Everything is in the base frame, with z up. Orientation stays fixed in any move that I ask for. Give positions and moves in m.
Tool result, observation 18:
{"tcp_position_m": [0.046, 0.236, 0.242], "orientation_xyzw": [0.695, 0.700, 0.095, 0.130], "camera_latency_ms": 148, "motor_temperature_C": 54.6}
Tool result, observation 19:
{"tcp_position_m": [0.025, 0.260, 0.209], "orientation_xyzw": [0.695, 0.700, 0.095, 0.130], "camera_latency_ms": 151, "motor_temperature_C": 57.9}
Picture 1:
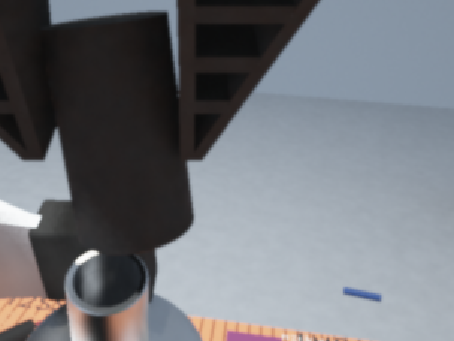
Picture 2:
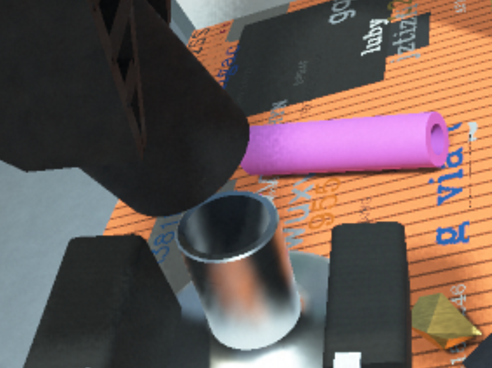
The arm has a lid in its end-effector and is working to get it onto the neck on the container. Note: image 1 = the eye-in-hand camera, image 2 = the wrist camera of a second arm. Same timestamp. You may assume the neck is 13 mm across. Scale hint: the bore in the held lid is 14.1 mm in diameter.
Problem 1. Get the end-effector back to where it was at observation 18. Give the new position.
[0.046, 0.236, 0.242]
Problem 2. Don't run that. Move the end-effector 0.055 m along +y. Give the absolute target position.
[0.025, 0.315, 0.209]
